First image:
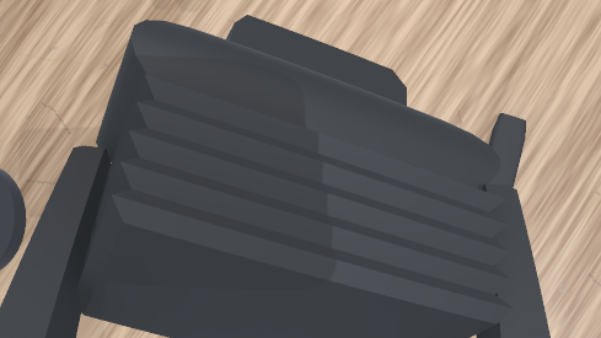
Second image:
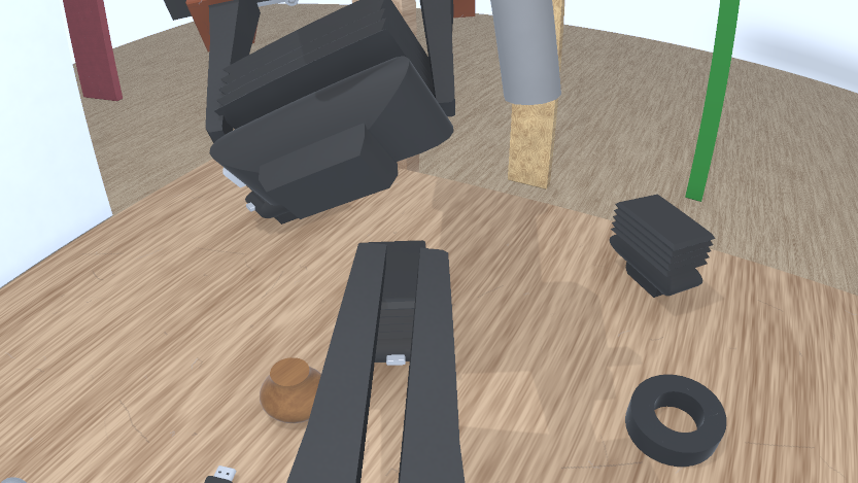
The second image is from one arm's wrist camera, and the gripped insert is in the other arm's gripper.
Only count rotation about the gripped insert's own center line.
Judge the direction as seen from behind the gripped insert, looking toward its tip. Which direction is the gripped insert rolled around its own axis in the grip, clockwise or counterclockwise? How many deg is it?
clockwise, 21 degrees

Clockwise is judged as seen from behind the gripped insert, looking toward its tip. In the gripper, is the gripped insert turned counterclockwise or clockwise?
clockwise

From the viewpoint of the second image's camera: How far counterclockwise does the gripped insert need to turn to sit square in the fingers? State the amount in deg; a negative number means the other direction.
-21

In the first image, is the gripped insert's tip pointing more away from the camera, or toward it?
away

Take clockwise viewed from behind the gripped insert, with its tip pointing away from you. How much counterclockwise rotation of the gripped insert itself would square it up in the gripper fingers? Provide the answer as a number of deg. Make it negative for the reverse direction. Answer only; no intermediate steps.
21
